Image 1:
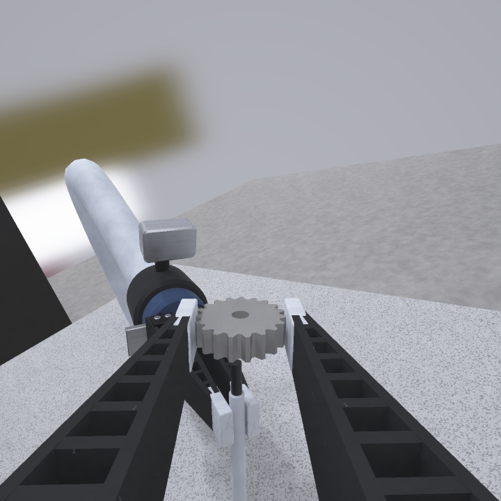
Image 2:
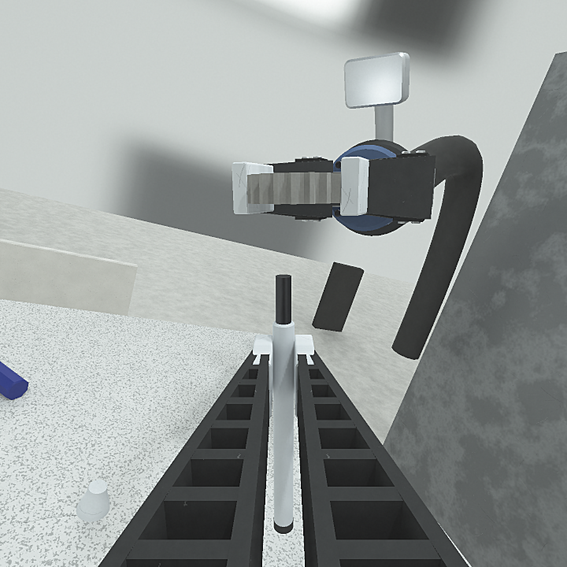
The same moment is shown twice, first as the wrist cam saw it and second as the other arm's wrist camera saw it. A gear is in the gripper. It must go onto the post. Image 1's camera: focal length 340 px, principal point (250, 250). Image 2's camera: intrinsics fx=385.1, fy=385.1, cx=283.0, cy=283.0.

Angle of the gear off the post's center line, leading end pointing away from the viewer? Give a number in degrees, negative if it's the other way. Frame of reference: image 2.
-1
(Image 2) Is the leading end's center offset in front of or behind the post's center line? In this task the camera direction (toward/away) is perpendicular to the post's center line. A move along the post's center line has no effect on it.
Behind
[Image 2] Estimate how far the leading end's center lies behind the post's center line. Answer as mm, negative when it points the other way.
19.5
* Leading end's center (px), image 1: (240, 337)
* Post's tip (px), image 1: (235, 362)
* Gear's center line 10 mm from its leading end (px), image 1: (240, 315)
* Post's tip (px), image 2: (283, 276)
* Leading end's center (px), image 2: (297, 202)
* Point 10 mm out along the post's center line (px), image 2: (283, 248)
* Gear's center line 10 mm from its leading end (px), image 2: (297, 176)
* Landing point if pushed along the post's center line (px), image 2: (297, 265)
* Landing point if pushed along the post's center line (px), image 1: (241, 387)
